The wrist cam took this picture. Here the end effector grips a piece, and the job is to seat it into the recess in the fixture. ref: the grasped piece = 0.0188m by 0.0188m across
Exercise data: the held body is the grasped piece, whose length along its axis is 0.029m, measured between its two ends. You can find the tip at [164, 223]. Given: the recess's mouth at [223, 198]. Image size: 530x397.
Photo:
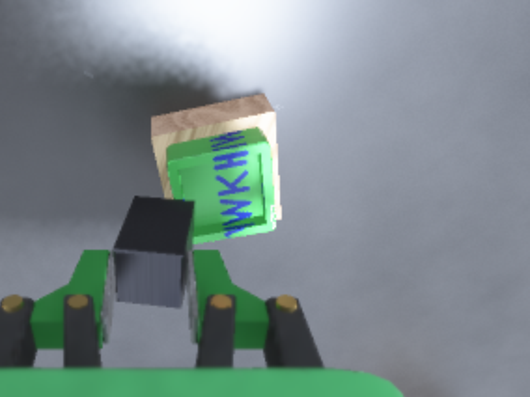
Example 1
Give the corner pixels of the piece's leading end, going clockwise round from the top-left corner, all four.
[136, 196], [193, 201], [191, 248], [138, 243]
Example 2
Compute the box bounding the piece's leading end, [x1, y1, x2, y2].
[136, 196, 193, 248]
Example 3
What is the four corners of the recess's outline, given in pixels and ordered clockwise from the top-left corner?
[177, 169], [260, 153], [266, 224], [191, 237]
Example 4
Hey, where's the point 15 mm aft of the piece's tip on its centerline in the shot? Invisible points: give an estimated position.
[156, 250]
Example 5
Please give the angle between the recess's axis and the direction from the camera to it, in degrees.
29.4
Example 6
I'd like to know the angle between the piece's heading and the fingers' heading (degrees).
9.6
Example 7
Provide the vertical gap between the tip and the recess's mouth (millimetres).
10.3
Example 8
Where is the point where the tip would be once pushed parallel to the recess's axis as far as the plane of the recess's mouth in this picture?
[164, 207]
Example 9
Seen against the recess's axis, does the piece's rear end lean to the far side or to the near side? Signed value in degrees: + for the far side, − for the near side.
0.0
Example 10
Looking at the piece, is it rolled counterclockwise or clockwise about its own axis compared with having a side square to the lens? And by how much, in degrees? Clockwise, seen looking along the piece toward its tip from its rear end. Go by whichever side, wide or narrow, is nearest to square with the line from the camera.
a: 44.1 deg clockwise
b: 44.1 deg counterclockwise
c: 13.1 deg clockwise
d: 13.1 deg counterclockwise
d
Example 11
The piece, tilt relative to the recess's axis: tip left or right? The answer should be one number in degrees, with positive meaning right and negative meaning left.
9.6
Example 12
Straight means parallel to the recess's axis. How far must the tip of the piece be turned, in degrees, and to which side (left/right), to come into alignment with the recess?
9.6 degrees, left
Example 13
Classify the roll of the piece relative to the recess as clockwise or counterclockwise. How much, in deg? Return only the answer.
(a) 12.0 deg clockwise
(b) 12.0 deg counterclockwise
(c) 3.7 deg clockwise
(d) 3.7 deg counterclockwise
a
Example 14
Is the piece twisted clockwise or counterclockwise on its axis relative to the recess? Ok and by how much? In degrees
12.0 deg clockwise
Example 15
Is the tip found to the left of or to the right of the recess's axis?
left
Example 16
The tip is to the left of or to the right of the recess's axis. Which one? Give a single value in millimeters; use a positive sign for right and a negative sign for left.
-20.1
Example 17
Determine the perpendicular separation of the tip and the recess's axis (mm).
20.1
